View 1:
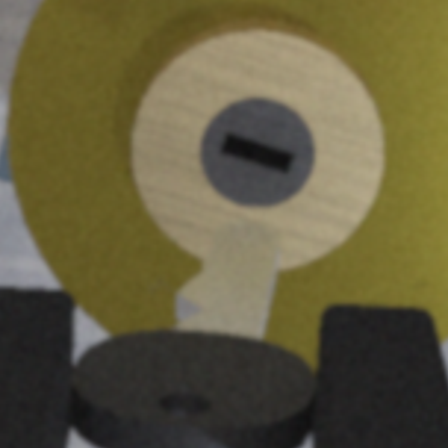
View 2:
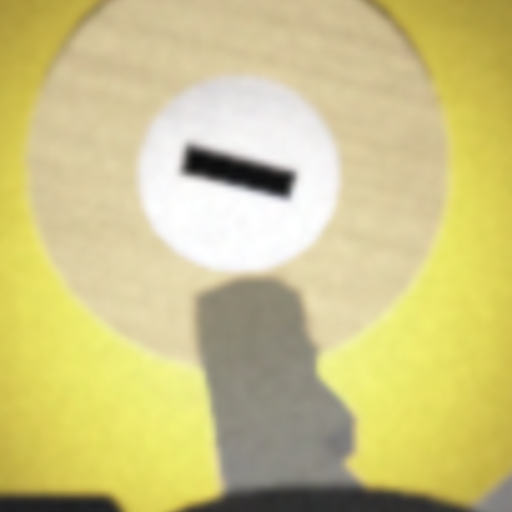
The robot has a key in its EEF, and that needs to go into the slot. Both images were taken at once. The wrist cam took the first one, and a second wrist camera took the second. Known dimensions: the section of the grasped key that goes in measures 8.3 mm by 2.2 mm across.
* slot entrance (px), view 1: [257, 153]
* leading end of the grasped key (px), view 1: [243, 233]
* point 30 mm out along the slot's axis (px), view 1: [253, 246]
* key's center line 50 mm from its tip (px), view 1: [180, 434]
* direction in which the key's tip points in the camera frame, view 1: [0.10, -0.11, 0.99]
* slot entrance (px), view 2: [238, 172]
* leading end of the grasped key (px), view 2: [255, 292]
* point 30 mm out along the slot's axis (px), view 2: [238, 285]
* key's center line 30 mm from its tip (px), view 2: [300, 488]
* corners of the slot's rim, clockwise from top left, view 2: [184, 139], [302, 169], [293, 206], [174, 176]
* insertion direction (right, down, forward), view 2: [-0.03, -0.31, 0.95]
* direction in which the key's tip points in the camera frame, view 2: [-0.10, -0.38, 0.92]
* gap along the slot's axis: 28.6 mm
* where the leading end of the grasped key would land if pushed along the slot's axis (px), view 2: [253, 184]
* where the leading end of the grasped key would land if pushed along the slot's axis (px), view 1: [249, 146]
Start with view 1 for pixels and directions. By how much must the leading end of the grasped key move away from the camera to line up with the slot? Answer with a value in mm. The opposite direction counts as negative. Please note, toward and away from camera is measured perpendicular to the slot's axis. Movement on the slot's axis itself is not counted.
0.9
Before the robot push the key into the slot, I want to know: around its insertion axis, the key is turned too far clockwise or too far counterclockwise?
Too far counterclockwise
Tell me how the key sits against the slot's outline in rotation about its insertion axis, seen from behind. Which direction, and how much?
Counterclockwise, 15 degrees
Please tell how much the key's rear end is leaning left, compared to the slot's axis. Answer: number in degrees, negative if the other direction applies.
4
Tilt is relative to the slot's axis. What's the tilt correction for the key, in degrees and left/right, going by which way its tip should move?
4° left
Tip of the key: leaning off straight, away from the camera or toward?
Away
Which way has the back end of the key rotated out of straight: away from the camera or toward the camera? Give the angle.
Toward the camera, 4°
